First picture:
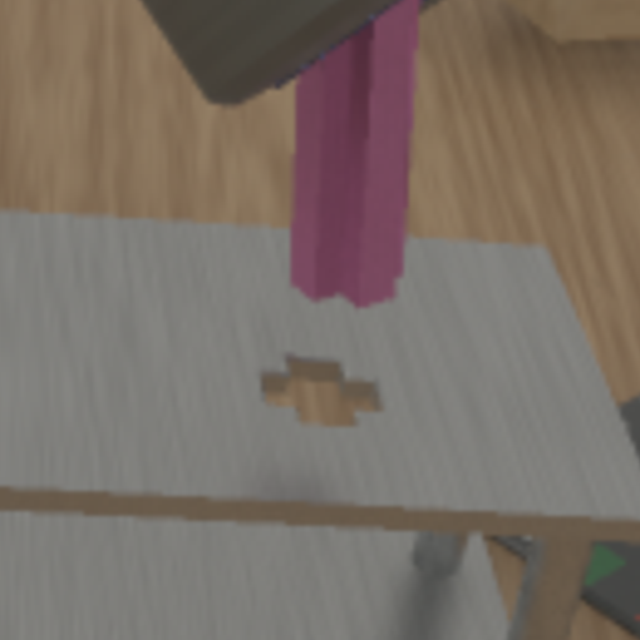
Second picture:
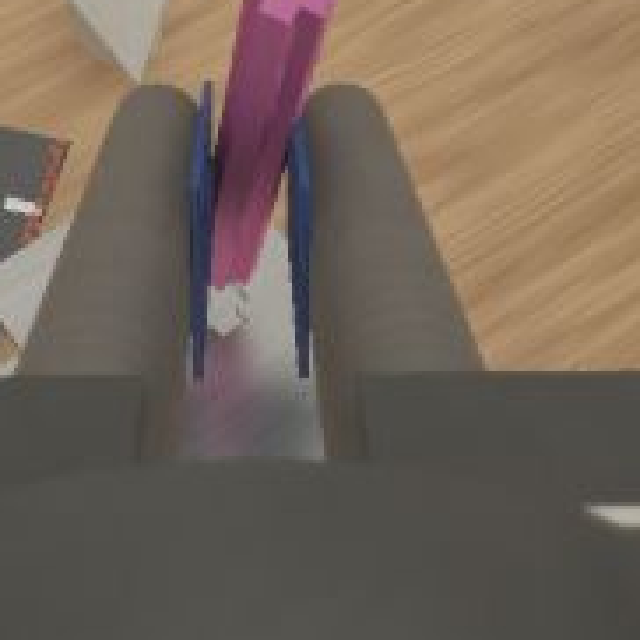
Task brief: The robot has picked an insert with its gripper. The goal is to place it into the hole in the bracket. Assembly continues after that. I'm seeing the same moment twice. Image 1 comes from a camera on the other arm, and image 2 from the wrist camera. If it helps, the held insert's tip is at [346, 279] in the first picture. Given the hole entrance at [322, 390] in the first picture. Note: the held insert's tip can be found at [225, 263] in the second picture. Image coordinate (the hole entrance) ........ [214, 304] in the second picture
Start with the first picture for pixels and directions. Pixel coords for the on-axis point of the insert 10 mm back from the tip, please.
[352, 162]
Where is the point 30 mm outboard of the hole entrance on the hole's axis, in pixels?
[382, 45]
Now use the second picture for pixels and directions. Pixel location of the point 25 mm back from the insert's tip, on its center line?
[244, 183]
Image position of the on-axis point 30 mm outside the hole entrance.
[221, 198]
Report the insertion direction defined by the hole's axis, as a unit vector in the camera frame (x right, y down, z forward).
[-0.07, 0.55, 0.84]
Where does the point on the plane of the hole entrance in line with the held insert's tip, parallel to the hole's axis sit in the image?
[222, 299]
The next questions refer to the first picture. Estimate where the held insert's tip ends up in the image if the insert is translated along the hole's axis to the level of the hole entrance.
[324, 400]
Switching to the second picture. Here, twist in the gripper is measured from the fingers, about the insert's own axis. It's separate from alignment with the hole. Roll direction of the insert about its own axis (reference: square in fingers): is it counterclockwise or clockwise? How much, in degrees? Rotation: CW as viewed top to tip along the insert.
27° clockwise
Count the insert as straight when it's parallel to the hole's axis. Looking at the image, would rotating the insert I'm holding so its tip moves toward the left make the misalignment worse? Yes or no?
Yes
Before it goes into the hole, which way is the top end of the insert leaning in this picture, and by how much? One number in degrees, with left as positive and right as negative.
-4°
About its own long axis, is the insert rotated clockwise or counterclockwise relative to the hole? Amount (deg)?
25° counterclockwise
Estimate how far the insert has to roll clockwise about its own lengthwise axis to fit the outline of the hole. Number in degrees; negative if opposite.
25
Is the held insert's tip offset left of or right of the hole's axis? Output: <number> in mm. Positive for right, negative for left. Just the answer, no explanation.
1.1
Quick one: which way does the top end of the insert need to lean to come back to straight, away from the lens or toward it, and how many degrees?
Away from the lens, 5°
